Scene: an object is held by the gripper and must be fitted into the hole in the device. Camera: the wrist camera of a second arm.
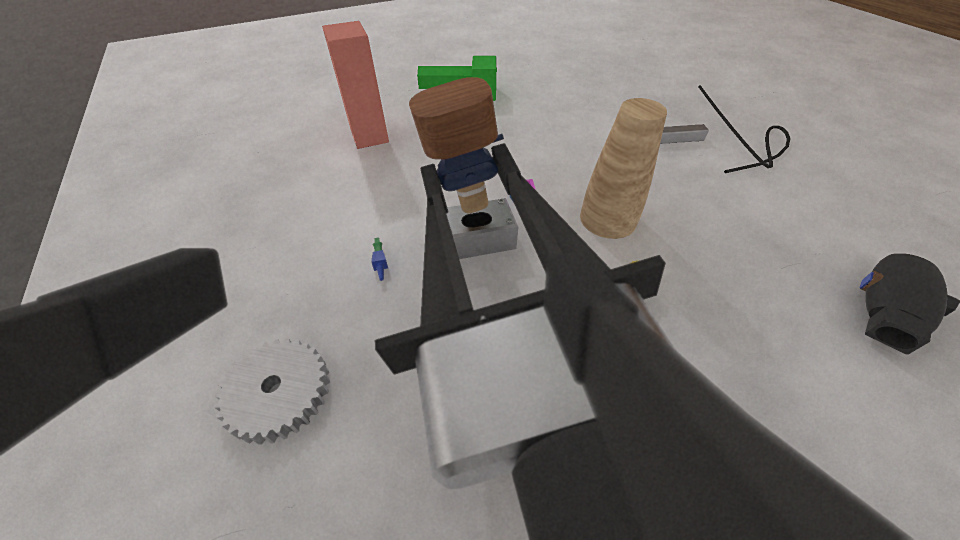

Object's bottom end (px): (475, 206)
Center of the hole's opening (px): (476, 219)
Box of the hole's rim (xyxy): [461, 211, 492, 227]
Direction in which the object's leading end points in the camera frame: [0.17, 0.64, 0.75]
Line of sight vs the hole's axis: 47°
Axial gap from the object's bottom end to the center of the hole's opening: 10 mm
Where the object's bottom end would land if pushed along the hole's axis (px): (475, 216)
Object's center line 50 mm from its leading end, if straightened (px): (474, 143)
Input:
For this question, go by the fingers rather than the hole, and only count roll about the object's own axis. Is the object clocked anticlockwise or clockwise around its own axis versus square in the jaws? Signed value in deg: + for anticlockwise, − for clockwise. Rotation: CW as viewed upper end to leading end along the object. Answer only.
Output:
3
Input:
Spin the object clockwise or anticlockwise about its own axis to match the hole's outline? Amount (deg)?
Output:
Clockwise, 3°
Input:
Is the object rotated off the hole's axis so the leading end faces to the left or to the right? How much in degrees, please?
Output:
Right, 9°
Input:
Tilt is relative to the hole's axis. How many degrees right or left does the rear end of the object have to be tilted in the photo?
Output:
9° right.
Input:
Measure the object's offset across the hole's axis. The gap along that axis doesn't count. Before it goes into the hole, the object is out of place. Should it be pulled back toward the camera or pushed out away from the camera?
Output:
Pulled back
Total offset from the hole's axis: 3 mm
